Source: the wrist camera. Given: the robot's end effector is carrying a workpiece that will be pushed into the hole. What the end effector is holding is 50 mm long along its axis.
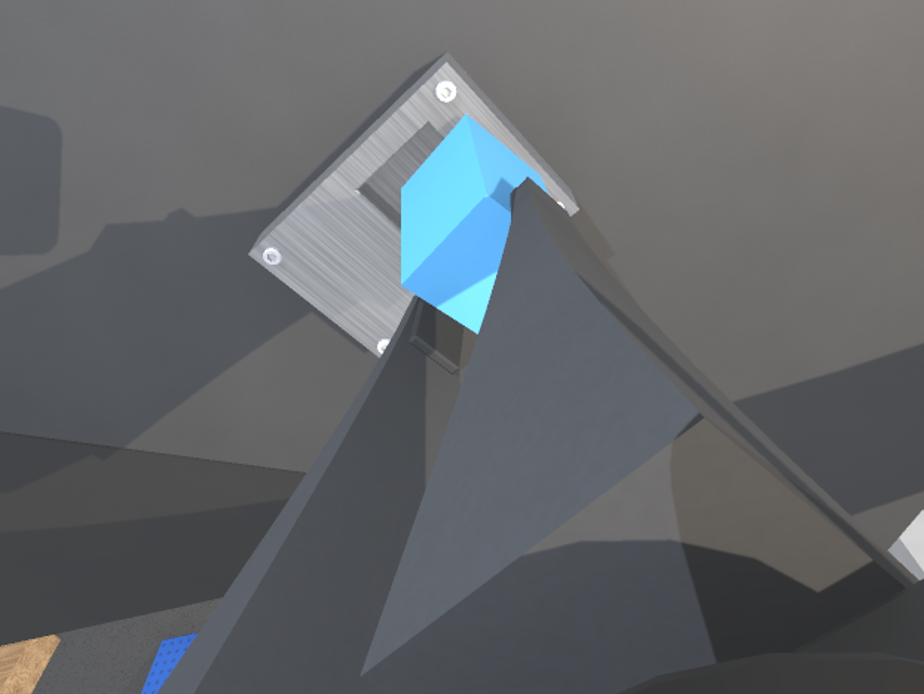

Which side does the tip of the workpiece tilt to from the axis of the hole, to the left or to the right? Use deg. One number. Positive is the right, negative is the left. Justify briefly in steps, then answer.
Tip at (471, 181)
50 mm back along its center line: (491, 274)
If it were straight, that would be at (476, 262)
The difference has a component of 14.7 px to the right
At about 4.39 px/mm, that's 14.7 / 4.39 = 3.3 mm
Its back end leans asin(3.3 / 50) = 4° that way, so its tip points to the left
So: -4
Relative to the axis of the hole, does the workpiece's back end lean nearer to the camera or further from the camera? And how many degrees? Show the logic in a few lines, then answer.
Tip at (471, 181)
50 mm back along its center line: (491, 274)
If it were straight, that would be at (476, 262)
The difference has a component of 12.1 px further from the camera
At about 3.85 px/mm, that's 12.1 / 3.85 = 3.1 mm
Its back end leans asin(3.1 / 50) = 4° that way, so its tip points nearer to the camera
So: further, 4°
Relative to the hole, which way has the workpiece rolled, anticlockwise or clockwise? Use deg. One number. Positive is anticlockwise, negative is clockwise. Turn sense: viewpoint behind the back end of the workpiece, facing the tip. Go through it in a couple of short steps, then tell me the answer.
Across its tip, its midline runs from (439, 216) to (504, 145)
Matched to the hole, that would run from (435, 212) to (508, 149)
So it's rolled about 6° anticlockwise
So: 6
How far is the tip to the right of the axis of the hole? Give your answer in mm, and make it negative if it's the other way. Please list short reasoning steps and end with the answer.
Tip at (471, 181), hole at (427, 192)
Gap along the axis ≈ 3.3 mm
Pushed straight in, it lands at (470, 177)
Its miss has a component of 42.8 px to the right
Scale that way ≈ 3.32 px/mm
Offset = 42.8 / 3.32 = 12.9 mm
So: 12.9
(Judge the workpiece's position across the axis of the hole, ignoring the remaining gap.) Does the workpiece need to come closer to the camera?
No.
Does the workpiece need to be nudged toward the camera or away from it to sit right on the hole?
Away from it
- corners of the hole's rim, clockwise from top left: (357, 190), (428, 123), (497, 195), (427, 254)
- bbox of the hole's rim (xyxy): [357, 123, 497, 254]
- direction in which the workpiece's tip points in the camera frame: [-0.10, -0.55, 0.83]
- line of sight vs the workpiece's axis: 25°
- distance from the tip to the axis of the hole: 13.9 mm
